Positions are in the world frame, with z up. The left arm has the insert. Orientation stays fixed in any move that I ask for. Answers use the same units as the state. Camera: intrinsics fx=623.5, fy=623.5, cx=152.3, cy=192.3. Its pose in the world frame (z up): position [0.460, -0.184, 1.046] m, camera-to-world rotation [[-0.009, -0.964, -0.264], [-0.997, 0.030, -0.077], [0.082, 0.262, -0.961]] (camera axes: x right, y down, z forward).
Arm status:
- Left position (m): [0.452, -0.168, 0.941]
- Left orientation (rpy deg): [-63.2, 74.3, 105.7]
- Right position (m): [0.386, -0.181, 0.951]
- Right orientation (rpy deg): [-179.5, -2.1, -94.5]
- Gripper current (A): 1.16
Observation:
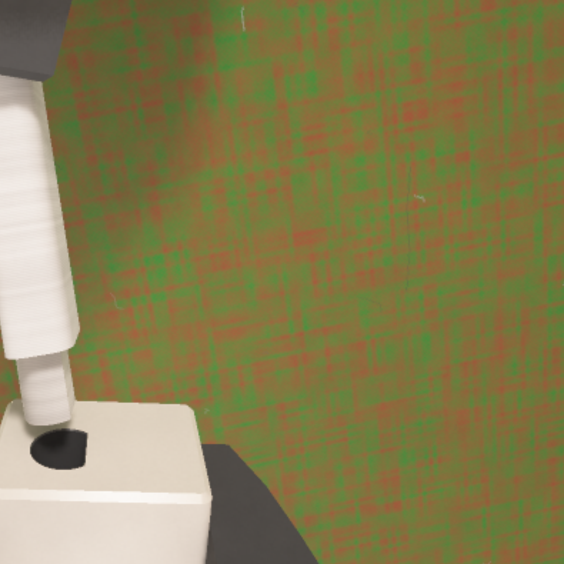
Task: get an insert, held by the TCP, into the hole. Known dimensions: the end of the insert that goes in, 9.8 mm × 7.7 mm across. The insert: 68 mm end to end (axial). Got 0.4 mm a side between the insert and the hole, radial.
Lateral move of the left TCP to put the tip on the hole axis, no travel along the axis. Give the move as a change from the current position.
[0.000, -0.002, 0.003]
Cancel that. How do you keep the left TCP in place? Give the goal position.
[0.452, -0.168, 0.941]
